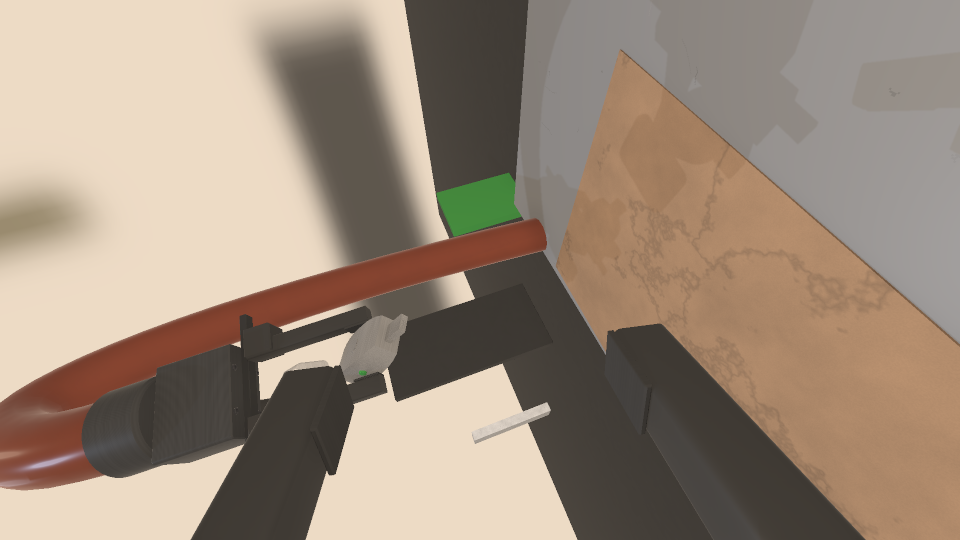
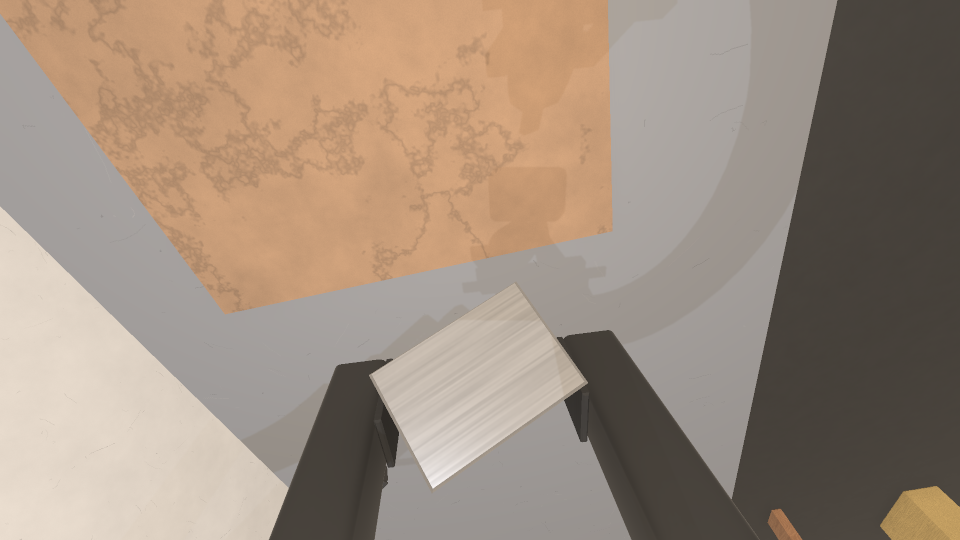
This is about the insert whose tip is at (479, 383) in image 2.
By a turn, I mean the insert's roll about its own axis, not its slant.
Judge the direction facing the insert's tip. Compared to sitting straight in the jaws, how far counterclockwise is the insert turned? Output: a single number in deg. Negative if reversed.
-25.6
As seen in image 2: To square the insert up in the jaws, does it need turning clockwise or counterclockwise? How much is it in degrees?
clockwise, 25.6°
